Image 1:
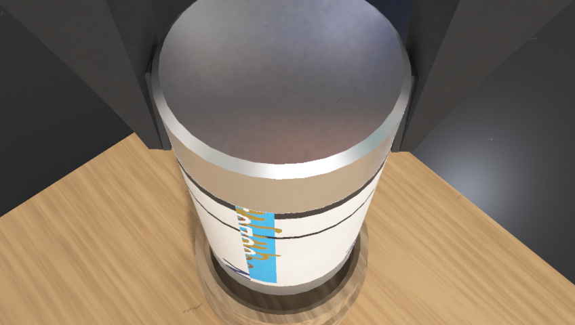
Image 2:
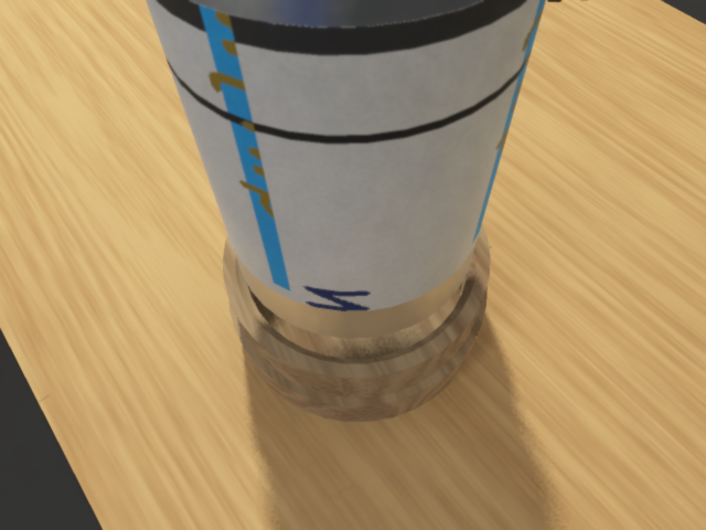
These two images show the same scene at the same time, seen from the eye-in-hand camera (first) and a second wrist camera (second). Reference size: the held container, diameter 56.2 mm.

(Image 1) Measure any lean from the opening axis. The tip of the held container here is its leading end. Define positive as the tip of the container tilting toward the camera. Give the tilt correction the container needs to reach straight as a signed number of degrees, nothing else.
3

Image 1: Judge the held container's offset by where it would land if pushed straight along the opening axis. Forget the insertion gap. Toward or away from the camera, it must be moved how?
Toward the camera
